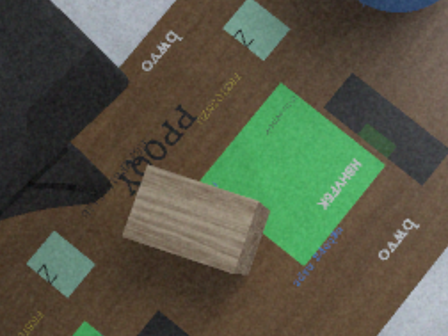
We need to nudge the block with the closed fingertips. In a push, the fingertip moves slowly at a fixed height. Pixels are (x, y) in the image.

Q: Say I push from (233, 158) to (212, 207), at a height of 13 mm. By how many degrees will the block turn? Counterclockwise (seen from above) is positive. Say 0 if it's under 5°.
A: 0

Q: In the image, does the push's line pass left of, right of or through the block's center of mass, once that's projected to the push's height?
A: Through it

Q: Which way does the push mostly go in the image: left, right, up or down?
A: down
